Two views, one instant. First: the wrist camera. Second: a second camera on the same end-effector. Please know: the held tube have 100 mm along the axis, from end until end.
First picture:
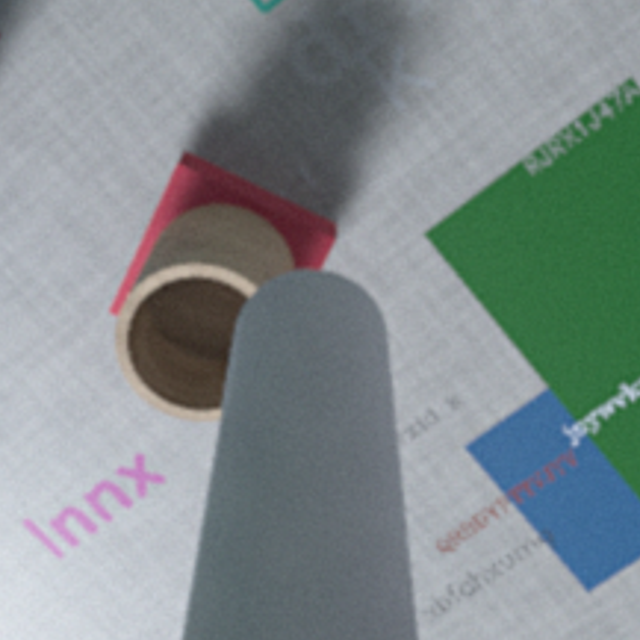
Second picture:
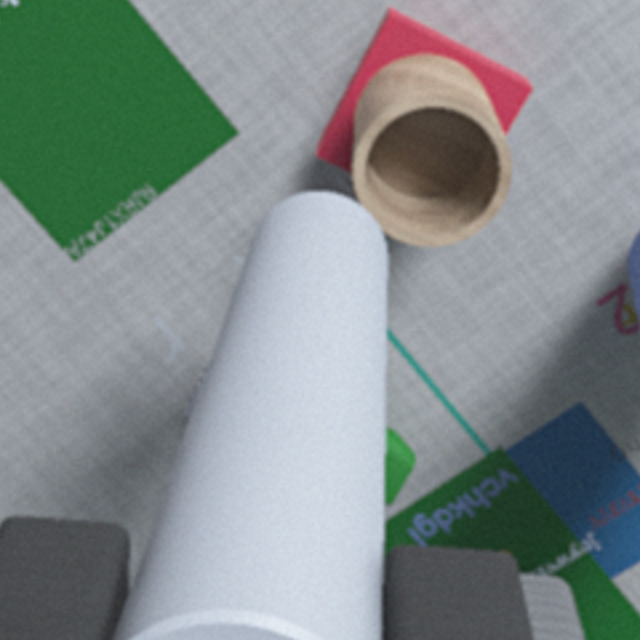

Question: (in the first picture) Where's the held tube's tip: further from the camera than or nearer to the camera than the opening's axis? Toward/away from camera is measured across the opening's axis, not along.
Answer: Nearer
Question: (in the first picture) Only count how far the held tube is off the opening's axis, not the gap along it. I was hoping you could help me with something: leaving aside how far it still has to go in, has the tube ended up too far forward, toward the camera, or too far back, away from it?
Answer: forward
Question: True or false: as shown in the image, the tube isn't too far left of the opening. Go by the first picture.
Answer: True
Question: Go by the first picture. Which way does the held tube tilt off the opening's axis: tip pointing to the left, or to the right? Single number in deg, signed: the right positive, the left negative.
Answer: -1.7
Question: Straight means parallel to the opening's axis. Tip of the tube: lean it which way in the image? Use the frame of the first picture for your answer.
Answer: Right
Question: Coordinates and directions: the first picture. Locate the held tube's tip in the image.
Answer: [311, 341]
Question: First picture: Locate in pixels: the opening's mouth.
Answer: [199, 345]
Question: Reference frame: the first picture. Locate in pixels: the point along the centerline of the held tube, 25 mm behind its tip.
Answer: [308, 424]
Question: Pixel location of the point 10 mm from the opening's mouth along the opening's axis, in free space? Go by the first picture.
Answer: [190, 371]
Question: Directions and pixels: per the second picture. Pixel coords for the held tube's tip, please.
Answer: [318, 257]
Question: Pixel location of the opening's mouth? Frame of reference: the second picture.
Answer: [432, 172]
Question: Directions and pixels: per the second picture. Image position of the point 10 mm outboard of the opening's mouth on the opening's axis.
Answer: [436, 191]
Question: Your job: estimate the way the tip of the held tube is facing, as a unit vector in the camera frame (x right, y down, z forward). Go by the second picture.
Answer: [0.08, -0.32, 0.94]
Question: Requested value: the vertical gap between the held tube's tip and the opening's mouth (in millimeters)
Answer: 18.3
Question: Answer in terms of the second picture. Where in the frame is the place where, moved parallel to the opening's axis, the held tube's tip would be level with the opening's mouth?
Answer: [322, 217]
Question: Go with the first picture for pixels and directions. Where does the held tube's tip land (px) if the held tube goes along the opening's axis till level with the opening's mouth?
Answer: [316, 295]
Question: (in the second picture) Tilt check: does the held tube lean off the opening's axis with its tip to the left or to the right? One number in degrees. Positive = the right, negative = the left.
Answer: 1.4
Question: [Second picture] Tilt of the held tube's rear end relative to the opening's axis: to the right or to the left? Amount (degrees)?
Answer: 1.4° left
